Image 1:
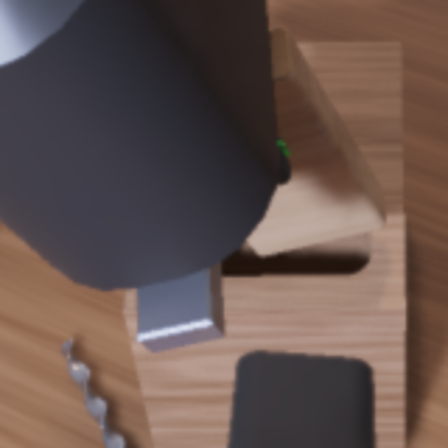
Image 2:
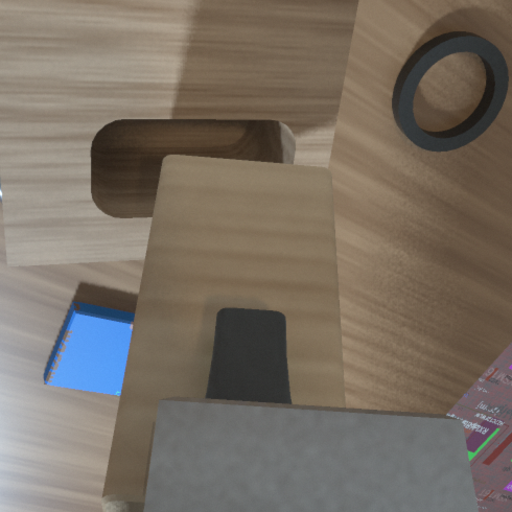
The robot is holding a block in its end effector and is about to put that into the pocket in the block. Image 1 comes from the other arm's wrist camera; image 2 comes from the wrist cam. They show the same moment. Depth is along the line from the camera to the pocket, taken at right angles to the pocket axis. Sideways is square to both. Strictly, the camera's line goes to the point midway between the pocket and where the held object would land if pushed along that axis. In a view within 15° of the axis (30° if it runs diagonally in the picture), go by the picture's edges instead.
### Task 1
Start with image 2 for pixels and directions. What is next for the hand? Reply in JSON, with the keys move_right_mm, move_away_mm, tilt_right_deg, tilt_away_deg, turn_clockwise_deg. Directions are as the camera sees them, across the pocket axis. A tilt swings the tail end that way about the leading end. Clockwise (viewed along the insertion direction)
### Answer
{"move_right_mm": -6.6, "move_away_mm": -3.3, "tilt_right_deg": 21, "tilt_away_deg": -6, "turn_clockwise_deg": 4}

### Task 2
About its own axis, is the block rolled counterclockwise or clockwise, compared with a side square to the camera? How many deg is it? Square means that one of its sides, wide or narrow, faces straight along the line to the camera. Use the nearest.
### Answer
clockwise, 1°
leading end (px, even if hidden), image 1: (319, 220)
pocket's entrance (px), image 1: (285, 242)
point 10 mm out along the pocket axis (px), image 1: (282, 210)
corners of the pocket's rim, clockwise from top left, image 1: (203, 210), (371, 209), (370, 275), (197, 276)
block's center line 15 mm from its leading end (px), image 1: (296, 187)
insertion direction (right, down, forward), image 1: [0.03, 0.64, 0.77]
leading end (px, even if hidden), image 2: (246, 183)
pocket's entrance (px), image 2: (196, 169)
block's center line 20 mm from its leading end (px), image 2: (241, 270)
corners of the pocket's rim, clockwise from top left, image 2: (90, 118), (300, 119), (285, 212), (91, 219)
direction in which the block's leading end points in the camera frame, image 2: [0.02, -0.74, 0.67]
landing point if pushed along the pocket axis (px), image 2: (236, 167)
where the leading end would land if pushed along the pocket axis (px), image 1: (320, 241)
